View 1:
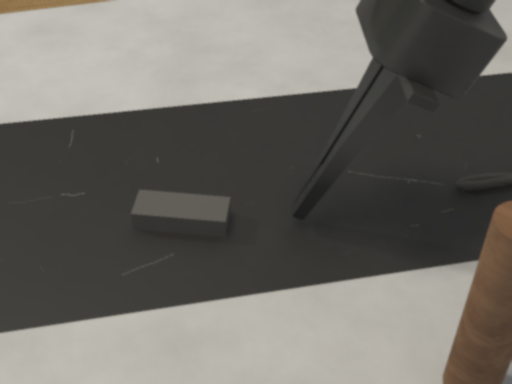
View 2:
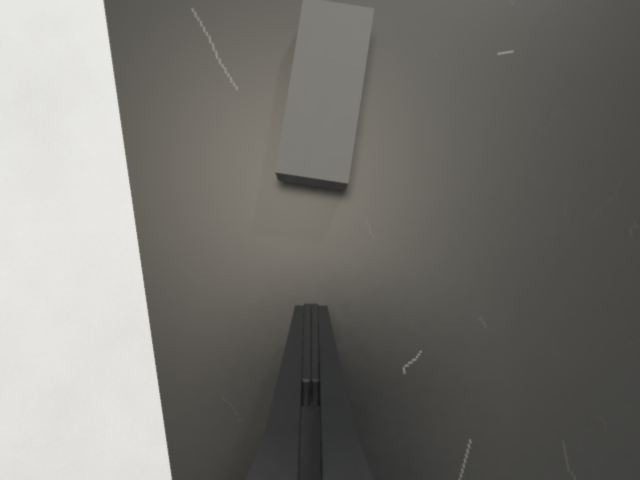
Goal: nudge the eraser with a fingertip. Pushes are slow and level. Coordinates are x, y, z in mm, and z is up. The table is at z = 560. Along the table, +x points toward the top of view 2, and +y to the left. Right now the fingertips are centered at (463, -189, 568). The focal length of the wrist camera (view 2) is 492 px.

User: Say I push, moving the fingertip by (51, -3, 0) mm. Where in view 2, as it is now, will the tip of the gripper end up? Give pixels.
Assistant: (319, 159)

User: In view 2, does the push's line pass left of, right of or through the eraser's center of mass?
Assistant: Through it

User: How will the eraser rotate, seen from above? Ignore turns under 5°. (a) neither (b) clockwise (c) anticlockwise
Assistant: a

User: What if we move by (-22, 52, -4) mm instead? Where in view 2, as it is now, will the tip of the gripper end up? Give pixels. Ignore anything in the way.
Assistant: (151, 380)
